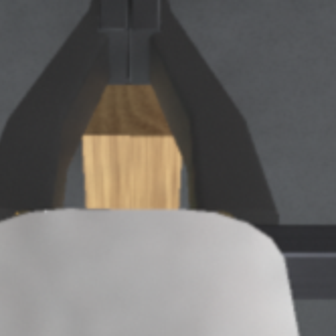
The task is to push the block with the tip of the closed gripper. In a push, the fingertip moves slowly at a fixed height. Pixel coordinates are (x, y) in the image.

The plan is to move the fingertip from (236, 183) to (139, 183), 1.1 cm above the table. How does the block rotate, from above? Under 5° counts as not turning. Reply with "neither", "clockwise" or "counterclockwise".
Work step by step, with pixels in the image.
In the image, it goes mostly left.
The center of mass is at (132, 151).
The push's line passes below the center of mass.
Pushing left, below the center of mass, turns it clockwise.
Answer: clockwise
